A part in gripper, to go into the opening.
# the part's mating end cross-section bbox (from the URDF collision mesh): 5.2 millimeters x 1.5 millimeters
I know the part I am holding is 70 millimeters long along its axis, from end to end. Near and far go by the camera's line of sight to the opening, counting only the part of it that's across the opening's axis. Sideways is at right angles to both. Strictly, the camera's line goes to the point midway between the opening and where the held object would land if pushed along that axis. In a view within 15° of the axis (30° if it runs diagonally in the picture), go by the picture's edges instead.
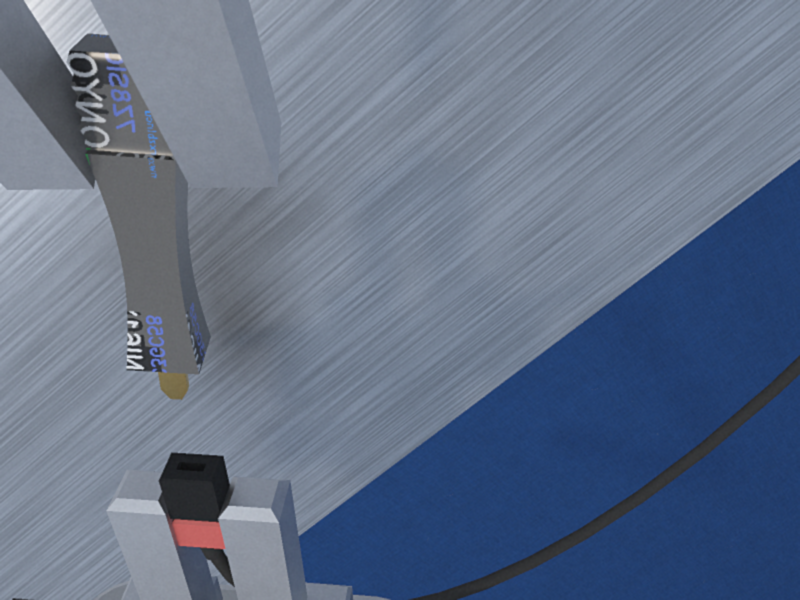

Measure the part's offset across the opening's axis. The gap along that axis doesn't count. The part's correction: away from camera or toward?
Toward the camera.
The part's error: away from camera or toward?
Away from the camera.
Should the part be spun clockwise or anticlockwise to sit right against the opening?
clockwise
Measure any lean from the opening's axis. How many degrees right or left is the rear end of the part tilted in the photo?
4° right.
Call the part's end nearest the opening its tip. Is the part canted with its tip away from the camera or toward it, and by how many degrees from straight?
Tip away from the camera, 3°
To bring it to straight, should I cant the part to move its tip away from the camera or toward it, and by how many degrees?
Tip toward the camera, 3°
